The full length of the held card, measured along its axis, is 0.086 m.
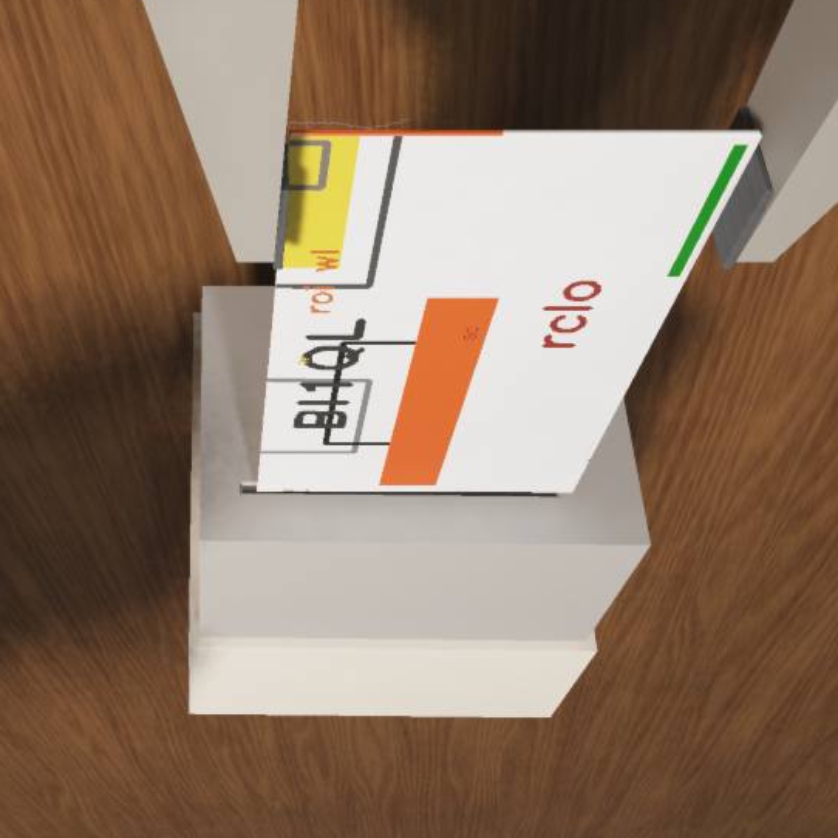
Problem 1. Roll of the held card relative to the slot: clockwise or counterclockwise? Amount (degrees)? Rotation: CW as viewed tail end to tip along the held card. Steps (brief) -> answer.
Across its tip, its midline runs from (264, 489) to (563, 490)
Matched to the slot, that would run from (264, 488) to (564, 491)
So it's rolled about 1° counterclockwise
=> 1° counterclockwise
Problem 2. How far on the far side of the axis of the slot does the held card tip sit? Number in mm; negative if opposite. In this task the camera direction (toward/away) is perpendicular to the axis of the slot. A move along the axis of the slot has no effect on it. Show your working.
Tip at (414, 490), slot at (400, 489)
Gap along the axis ≈ 2.3 mm
Pushed straight in, it lands at (412, 496)
Its miss has a component of 3.6 px towards the camera
Scale that way ≈ 5.01 px/mm
Offset = 3.6 / 5.01 = 0.7 mm
=> -0.7
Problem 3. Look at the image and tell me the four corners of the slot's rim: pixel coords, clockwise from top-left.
(248, 484), (551, 487), (552, 494), (248, 491)
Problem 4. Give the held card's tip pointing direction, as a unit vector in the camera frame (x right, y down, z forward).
[0.00, 0.50, 0.86]
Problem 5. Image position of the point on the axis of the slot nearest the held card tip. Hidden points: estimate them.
(401, 482)
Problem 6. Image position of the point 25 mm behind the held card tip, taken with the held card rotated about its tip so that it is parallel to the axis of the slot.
(437, 412)
